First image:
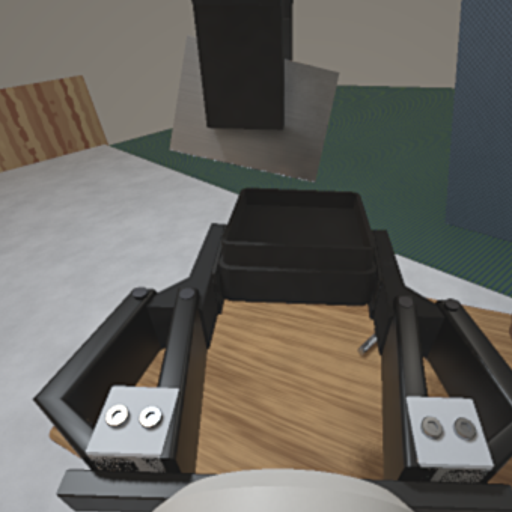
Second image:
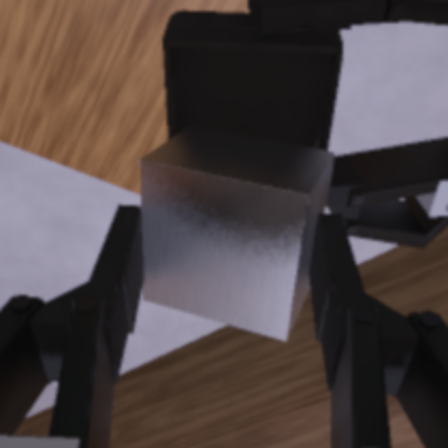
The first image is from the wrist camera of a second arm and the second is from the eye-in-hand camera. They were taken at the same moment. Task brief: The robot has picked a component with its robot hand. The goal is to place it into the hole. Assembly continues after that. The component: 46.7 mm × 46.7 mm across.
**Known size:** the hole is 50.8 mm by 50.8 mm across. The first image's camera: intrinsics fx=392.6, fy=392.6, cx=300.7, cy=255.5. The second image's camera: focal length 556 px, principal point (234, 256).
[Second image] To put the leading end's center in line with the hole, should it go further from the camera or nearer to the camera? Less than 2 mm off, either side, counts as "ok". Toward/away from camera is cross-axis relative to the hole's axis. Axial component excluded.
nearer
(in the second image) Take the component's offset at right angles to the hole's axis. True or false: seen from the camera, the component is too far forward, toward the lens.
False
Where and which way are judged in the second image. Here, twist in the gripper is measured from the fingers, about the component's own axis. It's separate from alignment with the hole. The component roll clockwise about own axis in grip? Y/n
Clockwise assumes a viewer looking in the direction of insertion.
yes
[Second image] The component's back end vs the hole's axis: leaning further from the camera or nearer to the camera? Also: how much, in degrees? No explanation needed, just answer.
nearer, 12°
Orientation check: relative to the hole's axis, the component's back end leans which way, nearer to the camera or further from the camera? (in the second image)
nearer
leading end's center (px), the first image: (250, 168)
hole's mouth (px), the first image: (299, 213)
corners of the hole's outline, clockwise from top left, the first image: (245, 188), (355, 193), (371, 246), (225, 241)
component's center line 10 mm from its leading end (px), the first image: (256, 141)
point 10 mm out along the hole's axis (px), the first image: (300, 190)
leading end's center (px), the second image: (253, 206)
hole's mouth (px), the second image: (249, 126)
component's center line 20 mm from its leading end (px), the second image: (232, 232)
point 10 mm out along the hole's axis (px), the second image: (249, 141)
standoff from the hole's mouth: 18.9 mm
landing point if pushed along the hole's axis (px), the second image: (253, 174)
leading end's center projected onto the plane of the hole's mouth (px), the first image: (252, 214)
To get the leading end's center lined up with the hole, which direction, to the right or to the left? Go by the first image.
right
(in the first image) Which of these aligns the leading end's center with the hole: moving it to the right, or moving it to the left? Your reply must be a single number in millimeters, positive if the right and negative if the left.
19.1
